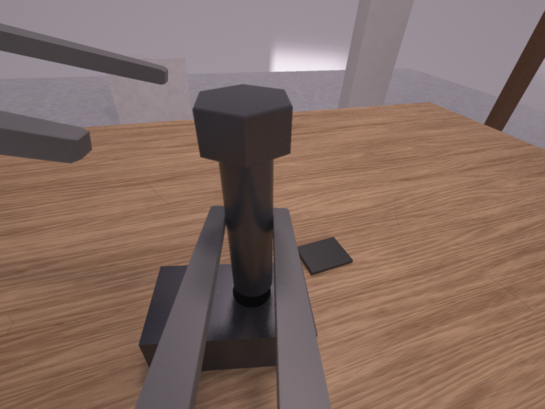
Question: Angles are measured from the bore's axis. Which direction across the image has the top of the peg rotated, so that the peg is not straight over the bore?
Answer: Left
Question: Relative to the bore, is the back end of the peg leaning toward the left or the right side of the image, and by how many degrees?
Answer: Toward the left side, 2.9 degrees
